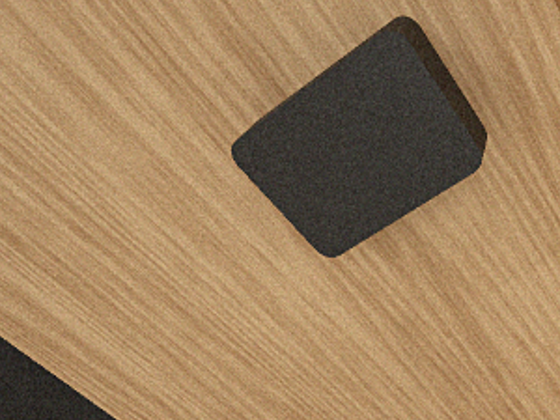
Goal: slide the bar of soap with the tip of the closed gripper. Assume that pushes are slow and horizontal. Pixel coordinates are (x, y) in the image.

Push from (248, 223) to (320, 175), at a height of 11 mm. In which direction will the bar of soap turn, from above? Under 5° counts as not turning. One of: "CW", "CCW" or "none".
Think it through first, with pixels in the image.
In the image, it goes mostly right.
The center of mass is at (364, 145).
The push's line passes through the center of mass.
Pushing right, through the center of mass, slides it with almost no turn.
Answer: none
